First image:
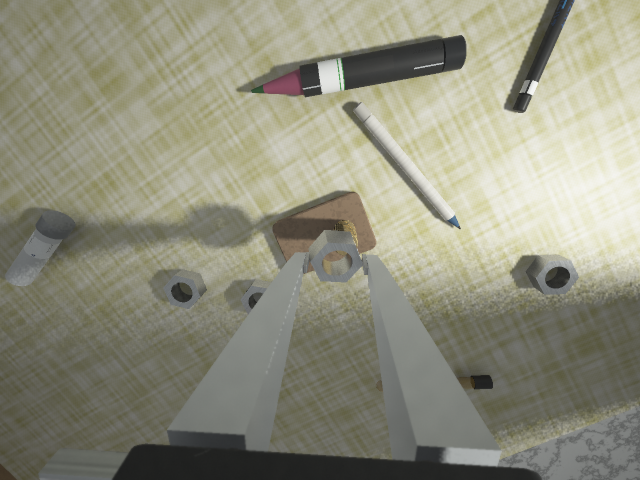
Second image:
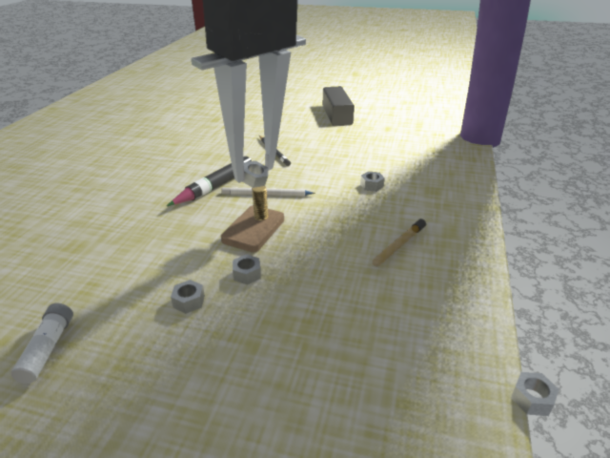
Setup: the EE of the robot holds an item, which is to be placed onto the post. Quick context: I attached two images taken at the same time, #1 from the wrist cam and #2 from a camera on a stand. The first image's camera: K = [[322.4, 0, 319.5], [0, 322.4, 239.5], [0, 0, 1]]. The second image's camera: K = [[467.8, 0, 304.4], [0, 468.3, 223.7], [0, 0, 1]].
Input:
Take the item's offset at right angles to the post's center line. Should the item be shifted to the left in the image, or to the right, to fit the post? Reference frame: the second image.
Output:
It should be shifted to the right.
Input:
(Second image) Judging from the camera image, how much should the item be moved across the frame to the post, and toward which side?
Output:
5.7 mm toward the right
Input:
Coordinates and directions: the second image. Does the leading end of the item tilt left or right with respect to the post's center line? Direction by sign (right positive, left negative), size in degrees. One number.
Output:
-17
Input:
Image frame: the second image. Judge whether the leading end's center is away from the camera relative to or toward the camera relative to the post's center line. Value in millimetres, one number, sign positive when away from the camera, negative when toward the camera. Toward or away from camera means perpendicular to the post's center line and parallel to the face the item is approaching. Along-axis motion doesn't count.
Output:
-4.0
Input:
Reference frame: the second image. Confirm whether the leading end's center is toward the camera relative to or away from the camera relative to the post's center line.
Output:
Toward
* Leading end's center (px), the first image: (333, 249)
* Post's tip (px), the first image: (345, 244)
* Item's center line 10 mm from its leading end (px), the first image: (336, 259)
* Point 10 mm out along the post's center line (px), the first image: (345, 248)
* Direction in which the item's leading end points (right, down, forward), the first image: [-0.10, -0.53, 0.84]
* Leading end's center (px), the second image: (252, 179)
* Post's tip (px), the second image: (259, 187)
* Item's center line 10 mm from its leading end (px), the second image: (255, 171)
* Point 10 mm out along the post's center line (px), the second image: (258, 179)
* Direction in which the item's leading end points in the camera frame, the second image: [-0.30, 0.72, 0.62]
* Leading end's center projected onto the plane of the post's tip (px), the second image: (253, 190)
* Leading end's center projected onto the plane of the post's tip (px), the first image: (334, 243)
